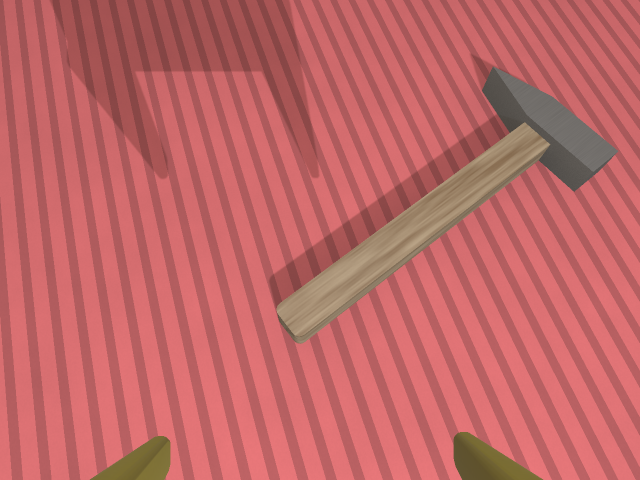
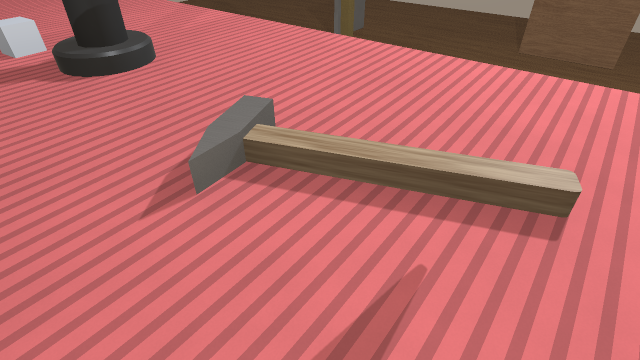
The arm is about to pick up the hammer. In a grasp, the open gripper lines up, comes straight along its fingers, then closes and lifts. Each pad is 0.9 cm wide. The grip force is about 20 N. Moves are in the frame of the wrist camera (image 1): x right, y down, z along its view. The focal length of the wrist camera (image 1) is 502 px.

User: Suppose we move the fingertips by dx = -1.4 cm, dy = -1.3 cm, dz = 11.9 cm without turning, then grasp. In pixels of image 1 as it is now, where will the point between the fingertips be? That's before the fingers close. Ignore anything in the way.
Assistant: [288, 319]

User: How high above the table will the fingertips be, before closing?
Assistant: 1.1 cm

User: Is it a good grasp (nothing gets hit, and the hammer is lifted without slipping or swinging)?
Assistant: No

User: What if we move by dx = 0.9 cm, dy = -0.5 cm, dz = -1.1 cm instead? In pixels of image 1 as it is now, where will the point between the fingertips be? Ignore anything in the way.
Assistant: [350, 447]

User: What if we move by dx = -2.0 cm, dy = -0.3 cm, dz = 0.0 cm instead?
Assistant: [231, 439]

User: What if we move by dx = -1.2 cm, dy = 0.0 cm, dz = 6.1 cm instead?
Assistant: [282, 381]
